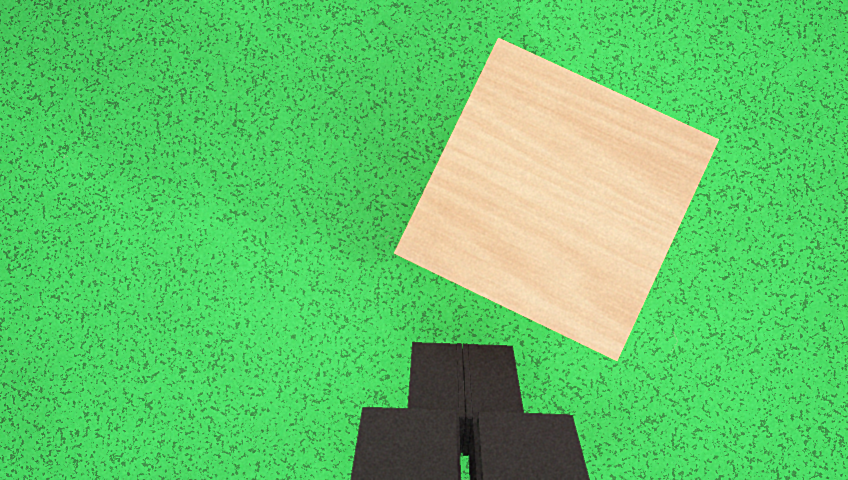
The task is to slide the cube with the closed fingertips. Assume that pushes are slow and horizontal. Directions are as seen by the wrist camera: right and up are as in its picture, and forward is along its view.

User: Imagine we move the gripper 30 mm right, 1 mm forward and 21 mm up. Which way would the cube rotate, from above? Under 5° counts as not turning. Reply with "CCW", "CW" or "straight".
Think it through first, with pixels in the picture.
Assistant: The push goes from [460, 362] to [558, 294].
In the picture, it goes mostly right.
The center of mass is at [531, 210].
The push's line passes below the center of mass.
Pushing right, below the center of mass, turns it counterclockwise.
Answer: CCW

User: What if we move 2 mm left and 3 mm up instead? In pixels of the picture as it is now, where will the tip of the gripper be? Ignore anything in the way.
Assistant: [454, 350]

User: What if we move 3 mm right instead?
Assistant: [468, 362]

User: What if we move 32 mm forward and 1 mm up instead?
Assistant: [454, 338]
